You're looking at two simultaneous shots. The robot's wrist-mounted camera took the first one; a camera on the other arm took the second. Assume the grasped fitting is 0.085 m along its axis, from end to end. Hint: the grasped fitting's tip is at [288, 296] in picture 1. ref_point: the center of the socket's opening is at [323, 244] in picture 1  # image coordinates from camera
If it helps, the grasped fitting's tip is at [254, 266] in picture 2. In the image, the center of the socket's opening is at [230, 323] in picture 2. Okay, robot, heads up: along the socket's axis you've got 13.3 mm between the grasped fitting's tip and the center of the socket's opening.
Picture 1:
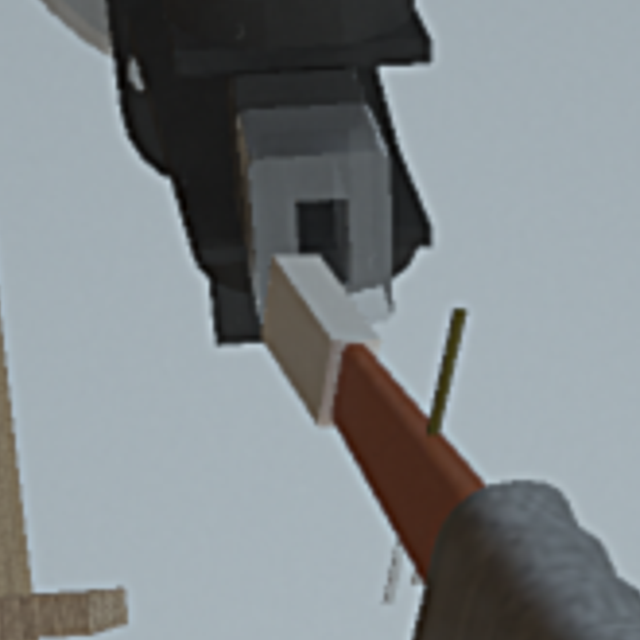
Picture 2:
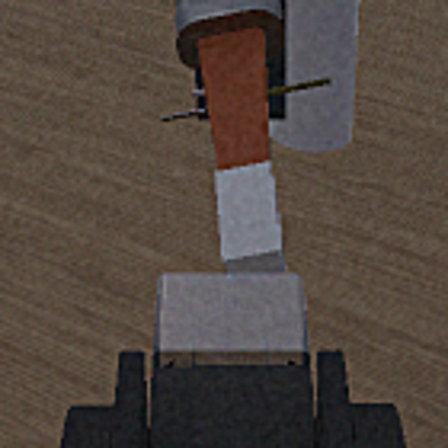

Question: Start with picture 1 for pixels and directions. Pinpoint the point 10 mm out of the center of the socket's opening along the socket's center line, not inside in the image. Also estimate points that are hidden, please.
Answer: [341, 304]
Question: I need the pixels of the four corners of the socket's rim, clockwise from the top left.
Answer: [295, 202], [347, 199], [350, 284], [300, 288]
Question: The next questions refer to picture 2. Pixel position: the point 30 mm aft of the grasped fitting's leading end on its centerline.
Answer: [233, 61]
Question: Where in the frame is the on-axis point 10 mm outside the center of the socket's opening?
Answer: [229, 253]
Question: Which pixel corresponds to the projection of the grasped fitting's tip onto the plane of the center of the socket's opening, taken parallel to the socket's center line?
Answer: [258, 360]
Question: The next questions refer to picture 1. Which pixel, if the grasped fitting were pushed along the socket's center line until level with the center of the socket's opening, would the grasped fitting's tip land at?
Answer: [268, 215]
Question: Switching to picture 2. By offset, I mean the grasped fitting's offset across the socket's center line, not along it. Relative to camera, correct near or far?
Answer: Near
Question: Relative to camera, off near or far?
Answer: Far
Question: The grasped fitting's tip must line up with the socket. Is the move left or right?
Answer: Left
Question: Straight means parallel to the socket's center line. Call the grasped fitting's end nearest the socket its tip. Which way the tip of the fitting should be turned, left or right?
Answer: It should be turned to the left.
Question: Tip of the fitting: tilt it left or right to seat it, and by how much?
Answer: Left by 3°
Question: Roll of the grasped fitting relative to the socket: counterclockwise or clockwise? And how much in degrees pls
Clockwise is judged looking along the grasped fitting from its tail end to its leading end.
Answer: Clockwise, 12°
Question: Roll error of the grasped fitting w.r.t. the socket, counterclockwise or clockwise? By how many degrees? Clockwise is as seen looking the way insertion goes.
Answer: Clockwise, 12°
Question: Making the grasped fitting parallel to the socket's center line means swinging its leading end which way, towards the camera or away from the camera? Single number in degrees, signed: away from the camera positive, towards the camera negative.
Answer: -13
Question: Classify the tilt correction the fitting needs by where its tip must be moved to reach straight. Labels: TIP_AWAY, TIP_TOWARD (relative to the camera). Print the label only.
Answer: TIP_TOWARD
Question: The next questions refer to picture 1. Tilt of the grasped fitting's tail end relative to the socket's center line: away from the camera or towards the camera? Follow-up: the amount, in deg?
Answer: Away, 6°
